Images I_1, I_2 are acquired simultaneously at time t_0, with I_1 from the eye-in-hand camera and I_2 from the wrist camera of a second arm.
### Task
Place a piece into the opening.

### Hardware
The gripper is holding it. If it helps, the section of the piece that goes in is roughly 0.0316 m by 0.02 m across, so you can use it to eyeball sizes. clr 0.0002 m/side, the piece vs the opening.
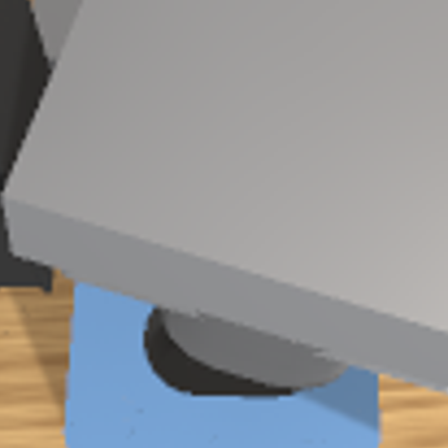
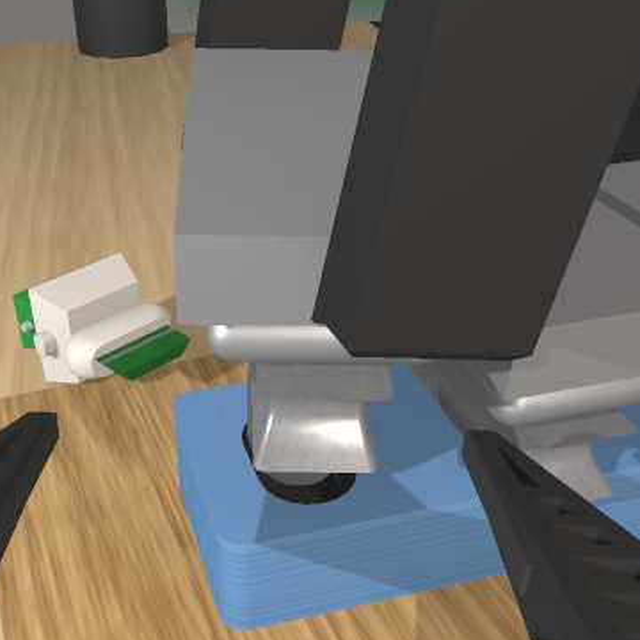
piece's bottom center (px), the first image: x=255, y=334
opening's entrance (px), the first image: x=239, y=338
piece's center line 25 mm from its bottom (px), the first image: x=278, y=270
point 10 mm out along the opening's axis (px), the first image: x=237, y=315
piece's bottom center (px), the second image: x=295, y=440
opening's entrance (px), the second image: x=297, y=452
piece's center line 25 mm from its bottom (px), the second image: x=305, y=345
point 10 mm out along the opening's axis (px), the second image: x=298, y=414
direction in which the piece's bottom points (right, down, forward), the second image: [-0.01, 0.70, 0.71]
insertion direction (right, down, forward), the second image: [0.02, 0.79, 0.62]
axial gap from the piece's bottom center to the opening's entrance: 0.0057 m
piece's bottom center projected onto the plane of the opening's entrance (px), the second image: x=294, y=462
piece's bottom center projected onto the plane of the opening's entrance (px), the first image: x=255, y=346
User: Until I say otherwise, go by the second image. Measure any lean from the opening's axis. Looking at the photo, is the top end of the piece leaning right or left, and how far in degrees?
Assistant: Right, 2.6°
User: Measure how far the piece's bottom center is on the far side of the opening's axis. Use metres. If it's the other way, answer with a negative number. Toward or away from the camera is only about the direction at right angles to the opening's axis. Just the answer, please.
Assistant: -0.0031
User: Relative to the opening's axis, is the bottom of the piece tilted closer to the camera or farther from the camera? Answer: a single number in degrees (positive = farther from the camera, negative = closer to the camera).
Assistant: 7.3
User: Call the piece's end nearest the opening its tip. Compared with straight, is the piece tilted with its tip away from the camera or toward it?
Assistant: It's tilted with its tip away from the camera.
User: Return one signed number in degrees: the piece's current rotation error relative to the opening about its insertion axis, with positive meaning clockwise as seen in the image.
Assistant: 14.8
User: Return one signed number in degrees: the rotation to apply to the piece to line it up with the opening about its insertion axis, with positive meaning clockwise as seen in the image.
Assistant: -14.8
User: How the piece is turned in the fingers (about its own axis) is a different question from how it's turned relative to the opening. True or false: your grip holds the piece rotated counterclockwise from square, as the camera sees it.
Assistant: False
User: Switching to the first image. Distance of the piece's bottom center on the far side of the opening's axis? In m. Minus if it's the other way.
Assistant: -0.0016
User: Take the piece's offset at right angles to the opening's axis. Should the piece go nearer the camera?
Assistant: No
